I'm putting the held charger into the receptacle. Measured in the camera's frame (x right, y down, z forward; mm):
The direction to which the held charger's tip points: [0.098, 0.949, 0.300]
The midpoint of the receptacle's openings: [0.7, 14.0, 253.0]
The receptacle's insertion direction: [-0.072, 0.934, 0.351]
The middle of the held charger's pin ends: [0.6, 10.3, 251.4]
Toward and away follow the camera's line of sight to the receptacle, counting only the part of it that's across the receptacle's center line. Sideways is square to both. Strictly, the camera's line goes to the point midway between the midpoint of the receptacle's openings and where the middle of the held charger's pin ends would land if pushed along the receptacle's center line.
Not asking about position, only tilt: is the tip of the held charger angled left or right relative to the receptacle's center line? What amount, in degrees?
right, 10°

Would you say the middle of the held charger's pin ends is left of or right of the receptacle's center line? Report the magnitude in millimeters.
left, 0.4 mm

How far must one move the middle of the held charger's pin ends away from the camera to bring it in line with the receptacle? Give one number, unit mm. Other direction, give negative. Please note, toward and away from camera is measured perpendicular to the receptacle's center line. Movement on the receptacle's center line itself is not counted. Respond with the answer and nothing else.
0.2

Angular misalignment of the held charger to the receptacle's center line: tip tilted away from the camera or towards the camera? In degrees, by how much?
towards, 3°
